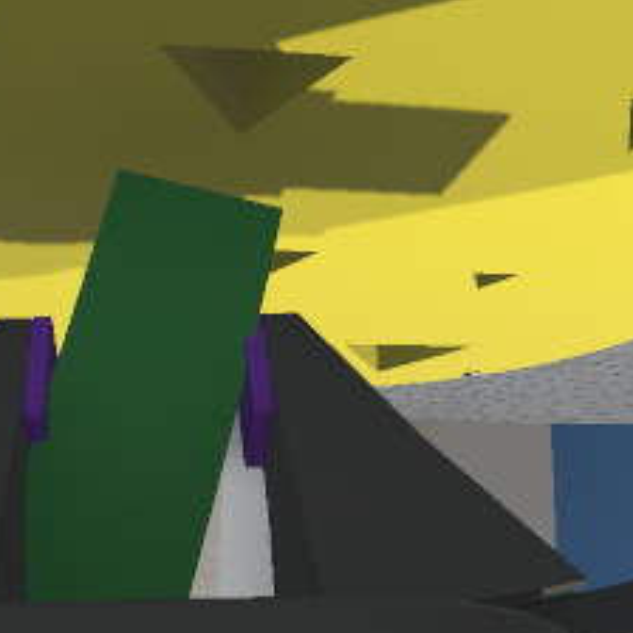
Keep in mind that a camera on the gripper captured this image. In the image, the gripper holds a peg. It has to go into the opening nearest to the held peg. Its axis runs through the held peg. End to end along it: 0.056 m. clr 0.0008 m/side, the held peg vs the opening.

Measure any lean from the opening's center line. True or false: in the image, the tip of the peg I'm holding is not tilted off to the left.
True
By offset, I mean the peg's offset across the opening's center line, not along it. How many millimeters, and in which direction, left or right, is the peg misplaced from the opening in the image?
7 mm, left
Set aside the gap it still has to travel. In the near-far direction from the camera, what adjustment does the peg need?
Move it nearer the camera.
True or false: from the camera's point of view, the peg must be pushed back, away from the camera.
False
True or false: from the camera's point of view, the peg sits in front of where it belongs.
False
